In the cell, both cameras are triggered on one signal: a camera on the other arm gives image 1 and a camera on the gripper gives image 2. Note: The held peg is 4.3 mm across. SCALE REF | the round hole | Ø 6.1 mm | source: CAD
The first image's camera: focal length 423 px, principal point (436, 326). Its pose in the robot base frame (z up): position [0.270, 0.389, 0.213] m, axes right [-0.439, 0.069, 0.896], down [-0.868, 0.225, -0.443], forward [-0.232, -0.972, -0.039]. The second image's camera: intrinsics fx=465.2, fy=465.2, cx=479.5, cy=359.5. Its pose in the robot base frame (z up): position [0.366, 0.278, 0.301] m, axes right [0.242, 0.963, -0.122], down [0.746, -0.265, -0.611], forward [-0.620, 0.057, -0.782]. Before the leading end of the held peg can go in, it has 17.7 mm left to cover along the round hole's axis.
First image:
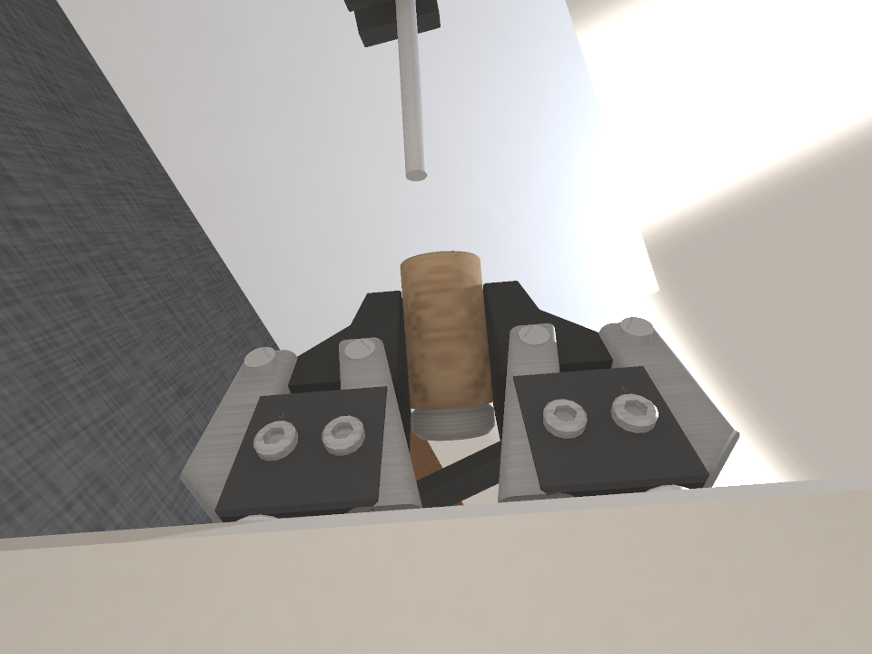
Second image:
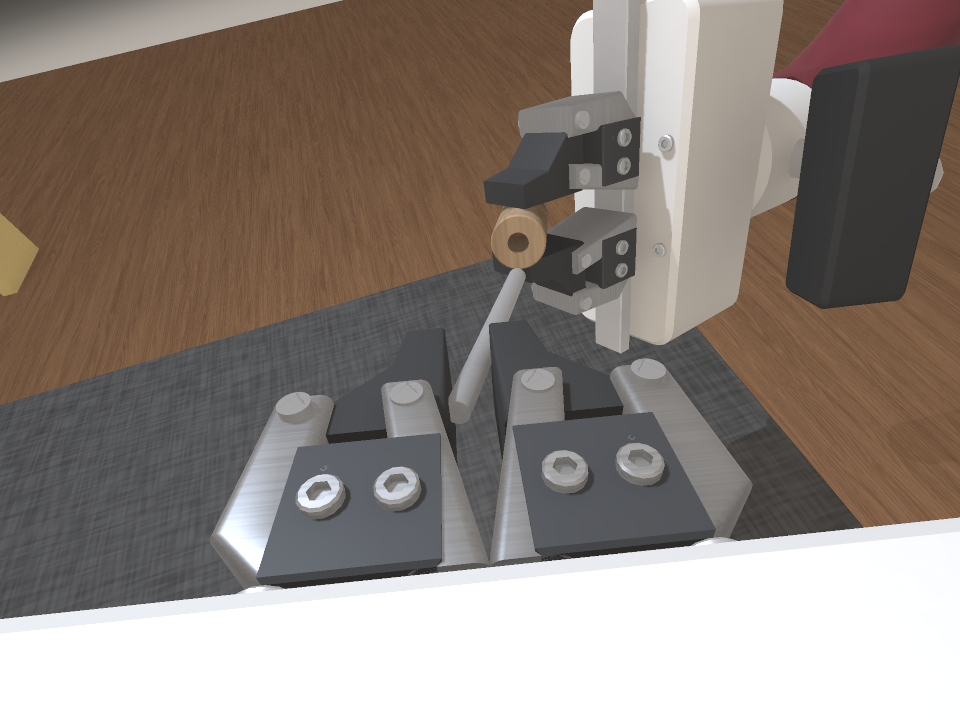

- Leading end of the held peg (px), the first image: (416, 175)
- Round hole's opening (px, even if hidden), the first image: (440, 261)
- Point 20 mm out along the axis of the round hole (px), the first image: (432, 165)
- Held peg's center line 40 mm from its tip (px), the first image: (405, 6)
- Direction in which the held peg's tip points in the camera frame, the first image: [0.07, 0.98, -0.18]
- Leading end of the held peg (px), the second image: (517, 276)
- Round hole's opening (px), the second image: (518, 243)
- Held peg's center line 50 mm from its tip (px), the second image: (469, 383)
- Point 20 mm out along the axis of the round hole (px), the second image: (512, 267)
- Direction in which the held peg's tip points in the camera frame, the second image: [0.22, -0.51, 0.83]
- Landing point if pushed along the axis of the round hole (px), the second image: (521, 254)
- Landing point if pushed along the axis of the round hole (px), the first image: (423, 262)
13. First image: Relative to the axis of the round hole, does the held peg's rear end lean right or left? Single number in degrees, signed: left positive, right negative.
-1
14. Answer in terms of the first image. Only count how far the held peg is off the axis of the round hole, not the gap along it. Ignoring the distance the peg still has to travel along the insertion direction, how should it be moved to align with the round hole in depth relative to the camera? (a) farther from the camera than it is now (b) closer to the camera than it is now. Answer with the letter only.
a
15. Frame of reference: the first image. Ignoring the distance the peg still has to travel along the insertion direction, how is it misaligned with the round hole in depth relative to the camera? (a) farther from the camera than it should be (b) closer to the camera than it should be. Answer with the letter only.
b
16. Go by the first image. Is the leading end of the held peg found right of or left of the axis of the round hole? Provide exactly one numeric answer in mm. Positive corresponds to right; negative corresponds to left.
-3.3
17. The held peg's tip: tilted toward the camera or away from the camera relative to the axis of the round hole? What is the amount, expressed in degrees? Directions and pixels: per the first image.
Toward, 5 deg
